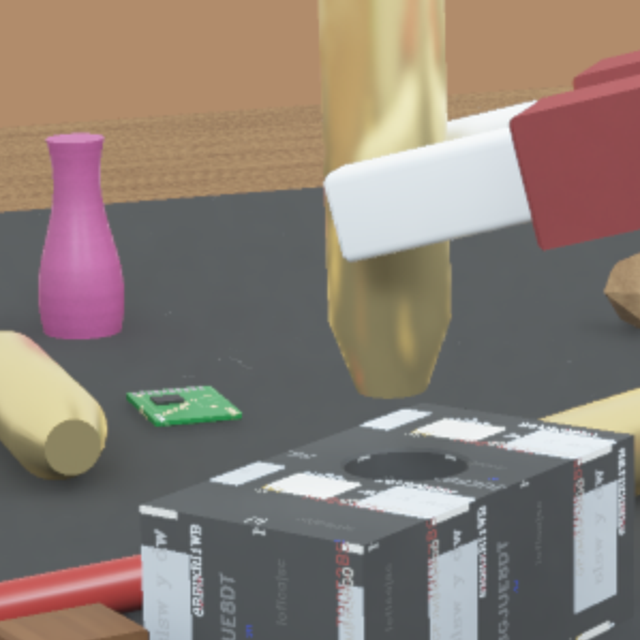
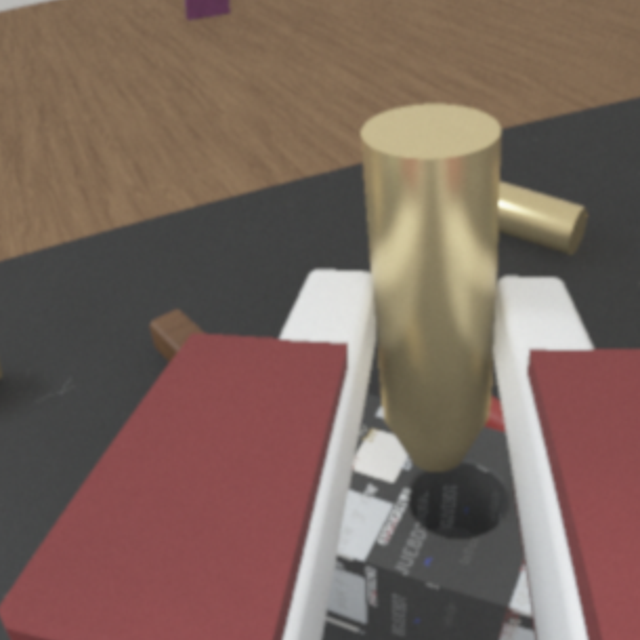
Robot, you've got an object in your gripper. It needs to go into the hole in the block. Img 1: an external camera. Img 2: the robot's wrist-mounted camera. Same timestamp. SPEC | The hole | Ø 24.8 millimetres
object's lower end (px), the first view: (391, 388)
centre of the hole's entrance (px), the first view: (406, 464)
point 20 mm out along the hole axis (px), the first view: (404, 365)
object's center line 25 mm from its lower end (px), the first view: (388, 264)
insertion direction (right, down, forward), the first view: [0.03, 0.96, 0.29]
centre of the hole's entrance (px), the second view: (458, 497)
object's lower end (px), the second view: (436, 449)
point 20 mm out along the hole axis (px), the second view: (464, 444)
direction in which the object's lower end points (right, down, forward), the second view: [0.05, 0.86, 0.51]
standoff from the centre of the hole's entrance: 17 mm
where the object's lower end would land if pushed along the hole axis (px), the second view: (433, 493)
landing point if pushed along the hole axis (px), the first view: (392, 471)

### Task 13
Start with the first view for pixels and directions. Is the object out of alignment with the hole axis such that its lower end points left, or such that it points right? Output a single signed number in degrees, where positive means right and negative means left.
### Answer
+0.8

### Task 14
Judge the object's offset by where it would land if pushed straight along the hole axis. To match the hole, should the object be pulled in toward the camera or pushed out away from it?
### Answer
Pushed out

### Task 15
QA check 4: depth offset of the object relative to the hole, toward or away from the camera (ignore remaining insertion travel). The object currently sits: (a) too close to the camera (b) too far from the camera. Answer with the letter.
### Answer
a

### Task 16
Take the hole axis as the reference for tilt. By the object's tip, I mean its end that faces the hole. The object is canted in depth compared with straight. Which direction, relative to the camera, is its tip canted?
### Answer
Away from the camera

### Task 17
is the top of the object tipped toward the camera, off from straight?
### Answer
yes

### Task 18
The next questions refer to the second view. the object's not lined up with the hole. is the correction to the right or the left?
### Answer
to the right

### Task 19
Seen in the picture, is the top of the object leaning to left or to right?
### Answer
left

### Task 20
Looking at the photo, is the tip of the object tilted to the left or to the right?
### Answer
To the right.
